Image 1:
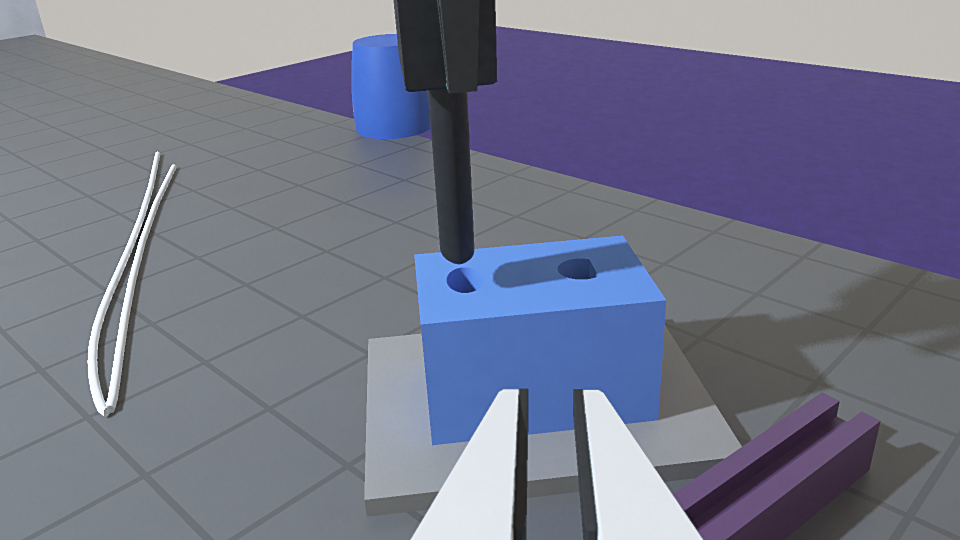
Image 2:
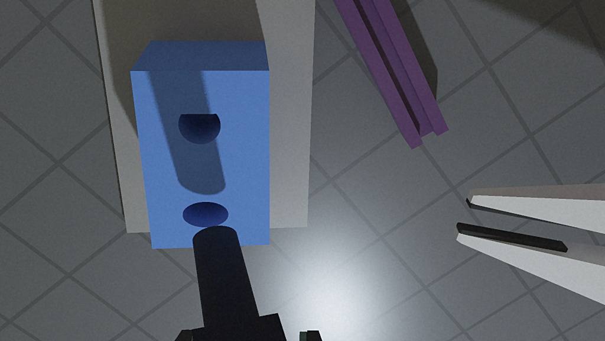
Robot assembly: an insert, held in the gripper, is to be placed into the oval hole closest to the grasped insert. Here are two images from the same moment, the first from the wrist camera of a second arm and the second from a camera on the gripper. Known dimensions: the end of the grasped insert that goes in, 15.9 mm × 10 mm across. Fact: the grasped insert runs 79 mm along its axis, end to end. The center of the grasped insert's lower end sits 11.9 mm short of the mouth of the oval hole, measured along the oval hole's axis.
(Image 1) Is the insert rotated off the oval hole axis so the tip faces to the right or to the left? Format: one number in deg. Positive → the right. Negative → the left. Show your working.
Tip at (457, 250)
30 mm back along its center line: (451, 159)
If it were straight, that would be at (450, 152)
The difference has a component of 0.6 px to the right
At about 3.66 px/mm, that's 0.6 / 3.66 = 0.2 mm
Its back end leans asin(0.2 / 30) = 0° that way
=> 0
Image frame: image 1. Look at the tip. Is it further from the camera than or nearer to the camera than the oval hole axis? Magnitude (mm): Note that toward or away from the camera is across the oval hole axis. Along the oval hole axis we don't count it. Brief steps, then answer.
Image 1: tip at (457, 250), oval hole at (464, 279)
Image 2: tip at (214, 236), oval hole at (205, 214)
Let g be the gap along the axis, d the offset away from image 1's camera, and s the offset to the right in image 1
s ≈ -1.7 mm
In image 1 it looks 8.7 mm out along the axis: 0.89 g + 0.46 d = 8.7
In image 2 it looks 4.1 mm across the axis (right is positive): -1.0 d - 0.1 s = 4.1
Solving: g = 11.8 mm, d = -3.9 mm
=> nearer, 3.9 mm
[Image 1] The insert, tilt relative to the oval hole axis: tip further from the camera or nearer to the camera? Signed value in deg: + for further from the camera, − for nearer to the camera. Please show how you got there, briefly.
Tip at (457, 250)
30 mm back along its center line: (451, 159)
If it were straight, that would be at (450, 152)
The difference has a component of 5.7 px nearer to the camera
At about 1.18 px/mm, that's 5.7 / 1.18 = 4.8 mm
Its back end leans asin(4.8 / 30) = 9° that way, so its tip points further from the camera
=> 9
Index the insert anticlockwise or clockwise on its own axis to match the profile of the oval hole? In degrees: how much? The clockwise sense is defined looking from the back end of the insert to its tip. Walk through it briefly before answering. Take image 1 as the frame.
Across its tip, its midline runs from (443, 252) to (471, 248)
Matched to the oval hole, that would run from (443, 251) to (471, 249)
So it's rolled about 2° anticlockwise
=> clockwise, 2°
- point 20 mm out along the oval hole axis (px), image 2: (201, 245)
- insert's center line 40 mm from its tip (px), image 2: (230, 312)
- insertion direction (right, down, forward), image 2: [-0.10, -0.45, 0.89]
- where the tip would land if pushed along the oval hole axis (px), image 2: (216, 218)
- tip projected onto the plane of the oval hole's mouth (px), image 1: (459, 286)
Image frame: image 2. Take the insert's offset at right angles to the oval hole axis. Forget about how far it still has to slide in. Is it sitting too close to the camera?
No
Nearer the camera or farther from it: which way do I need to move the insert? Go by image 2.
Nearer the camera.
